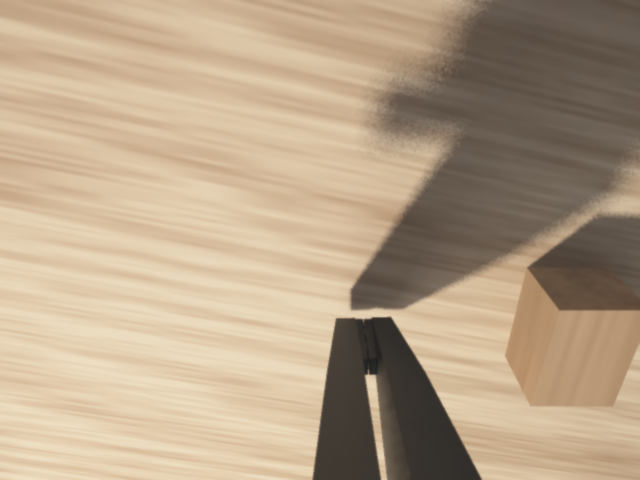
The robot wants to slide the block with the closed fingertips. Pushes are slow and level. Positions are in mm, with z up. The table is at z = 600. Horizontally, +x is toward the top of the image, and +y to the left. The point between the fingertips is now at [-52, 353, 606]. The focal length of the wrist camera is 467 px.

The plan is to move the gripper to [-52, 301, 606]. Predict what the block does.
It slides along with almost no turn.

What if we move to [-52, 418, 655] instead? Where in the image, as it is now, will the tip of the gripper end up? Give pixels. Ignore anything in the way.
[63, 477]
